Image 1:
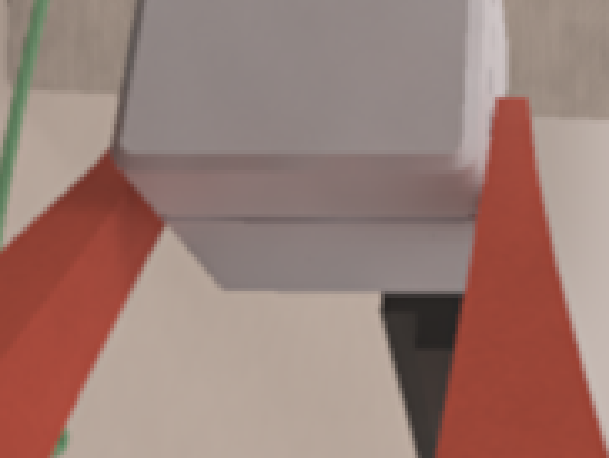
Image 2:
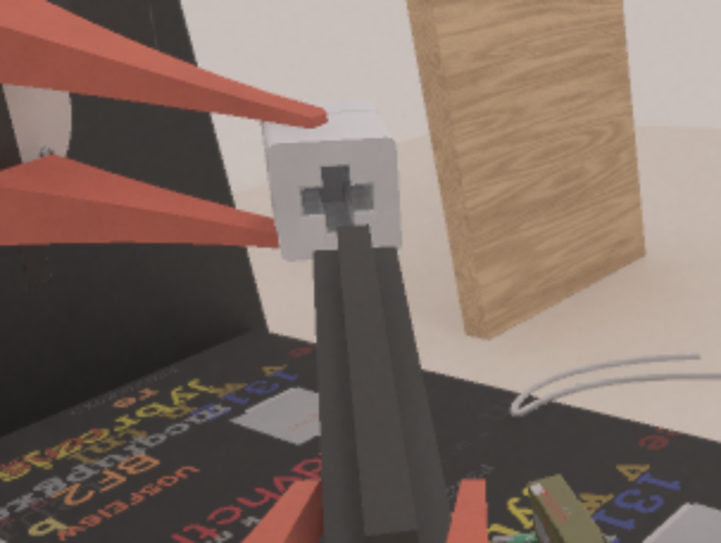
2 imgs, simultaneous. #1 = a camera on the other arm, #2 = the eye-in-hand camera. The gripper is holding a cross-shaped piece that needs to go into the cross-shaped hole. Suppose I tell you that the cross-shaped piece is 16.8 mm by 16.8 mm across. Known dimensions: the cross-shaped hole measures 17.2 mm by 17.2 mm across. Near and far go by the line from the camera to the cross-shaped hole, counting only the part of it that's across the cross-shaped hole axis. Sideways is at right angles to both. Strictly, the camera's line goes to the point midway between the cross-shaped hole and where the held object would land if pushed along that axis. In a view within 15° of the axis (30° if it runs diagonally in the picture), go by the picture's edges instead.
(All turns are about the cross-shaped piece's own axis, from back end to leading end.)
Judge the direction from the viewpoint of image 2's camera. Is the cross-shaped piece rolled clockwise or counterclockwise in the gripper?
clockwise

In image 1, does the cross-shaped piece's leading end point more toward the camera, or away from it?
toward

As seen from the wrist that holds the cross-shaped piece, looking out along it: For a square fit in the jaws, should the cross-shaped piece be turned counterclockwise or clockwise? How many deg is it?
counterclockwise, 2.4°
